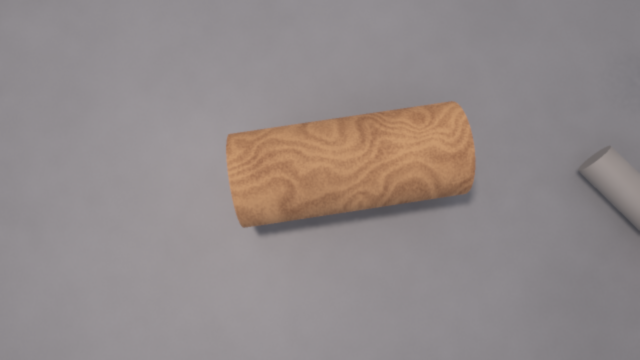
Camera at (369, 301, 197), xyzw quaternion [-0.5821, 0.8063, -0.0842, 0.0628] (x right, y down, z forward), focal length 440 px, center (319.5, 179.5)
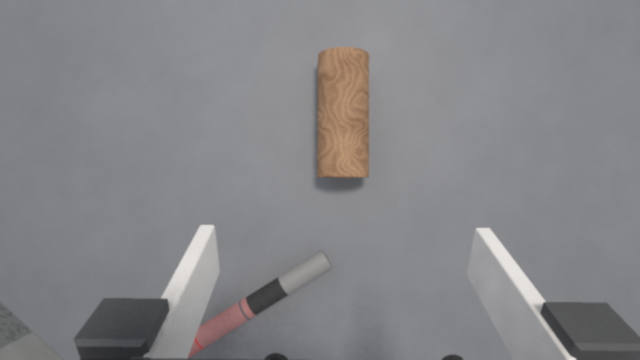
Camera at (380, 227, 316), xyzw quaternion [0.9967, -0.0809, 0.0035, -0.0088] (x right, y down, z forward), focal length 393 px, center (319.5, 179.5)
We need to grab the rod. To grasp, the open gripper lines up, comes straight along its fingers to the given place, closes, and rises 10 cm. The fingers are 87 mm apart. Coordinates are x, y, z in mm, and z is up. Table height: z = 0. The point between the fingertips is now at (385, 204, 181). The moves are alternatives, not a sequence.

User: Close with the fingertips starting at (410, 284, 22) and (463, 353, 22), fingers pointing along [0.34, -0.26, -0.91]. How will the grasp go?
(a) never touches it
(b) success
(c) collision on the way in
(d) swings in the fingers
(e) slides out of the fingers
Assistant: c

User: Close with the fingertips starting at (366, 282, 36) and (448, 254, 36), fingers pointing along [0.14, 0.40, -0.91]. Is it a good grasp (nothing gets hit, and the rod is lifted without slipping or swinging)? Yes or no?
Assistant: No

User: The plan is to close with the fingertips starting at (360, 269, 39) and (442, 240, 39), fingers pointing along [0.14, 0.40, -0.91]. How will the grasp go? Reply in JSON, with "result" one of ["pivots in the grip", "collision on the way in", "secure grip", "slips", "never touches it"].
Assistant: {"result": "slips"}

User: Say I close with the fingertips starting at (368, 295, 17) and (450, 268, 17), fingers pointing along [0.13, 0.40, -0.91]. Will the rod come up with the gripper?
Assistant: Yes.

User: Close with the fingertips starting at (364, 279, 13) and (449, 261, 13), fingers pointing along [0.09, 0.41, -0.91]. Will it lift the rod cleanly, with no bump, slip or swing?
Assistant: Yes.

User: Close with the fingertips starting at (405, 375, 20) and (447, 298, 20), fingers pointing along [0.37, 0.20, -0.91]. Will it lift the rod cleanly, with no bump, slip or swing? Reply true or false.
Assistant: false

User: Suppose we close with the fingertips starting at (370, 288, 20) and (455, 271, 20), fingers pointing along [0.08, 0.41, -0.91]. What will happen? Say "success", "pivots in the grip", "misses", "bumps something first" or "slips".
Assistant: success

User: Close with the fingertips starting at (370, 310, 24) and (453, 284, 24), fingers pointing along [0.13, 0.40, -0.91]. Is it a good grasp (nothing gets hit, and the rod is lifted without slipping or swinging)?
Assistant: Yes.

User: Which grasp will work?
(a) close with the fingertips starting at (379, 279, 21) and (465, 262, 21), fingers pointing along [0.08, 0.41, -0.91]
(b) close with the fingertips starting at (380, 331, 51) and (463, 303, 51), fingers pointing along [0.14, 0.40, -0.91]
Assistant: (a)

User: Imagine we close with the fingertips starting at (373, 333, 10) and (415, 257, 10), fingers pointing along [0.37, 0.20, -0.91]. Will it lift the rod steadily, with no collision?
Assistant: No.

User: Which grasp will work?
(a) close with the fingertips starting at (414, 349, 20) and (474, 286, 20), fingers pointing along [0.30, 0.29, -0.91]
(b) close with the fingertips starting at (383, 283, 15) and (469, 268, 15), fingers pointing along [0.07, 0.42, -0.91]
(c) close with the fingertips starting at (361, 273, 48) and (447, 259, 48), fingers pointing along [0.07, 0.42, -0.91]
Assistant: (b)
